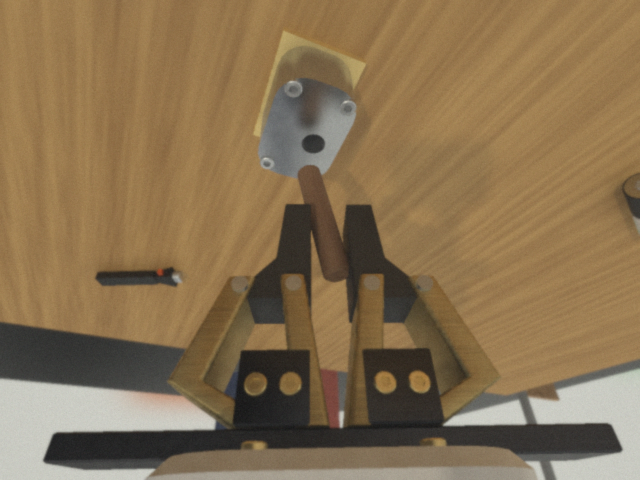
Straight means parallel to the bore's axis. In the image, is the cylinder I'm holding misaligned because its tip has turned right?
No
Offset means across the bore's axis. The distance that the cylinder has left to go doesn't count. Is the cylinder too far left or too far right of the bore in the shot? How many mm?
Left, 2.2 mm
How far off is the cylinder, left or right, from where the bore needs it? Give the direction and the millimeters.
2.2 mm left
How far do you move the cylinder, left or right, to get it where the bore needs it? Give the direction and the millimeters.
2.2 mm right
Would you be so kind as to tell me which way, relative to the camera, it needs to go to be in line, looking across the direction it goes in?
Toward the camera
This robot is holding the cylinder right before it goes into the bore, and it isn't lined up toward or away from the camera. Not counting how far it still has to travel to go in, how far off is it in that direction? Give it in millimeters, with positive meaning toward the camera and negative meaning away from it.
-1.2 mm
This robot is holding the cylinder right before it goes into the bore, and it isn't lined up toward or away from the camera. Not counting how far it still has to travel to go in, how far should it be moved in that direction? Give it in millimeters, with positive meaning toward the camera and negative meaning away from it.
+1.2 mm
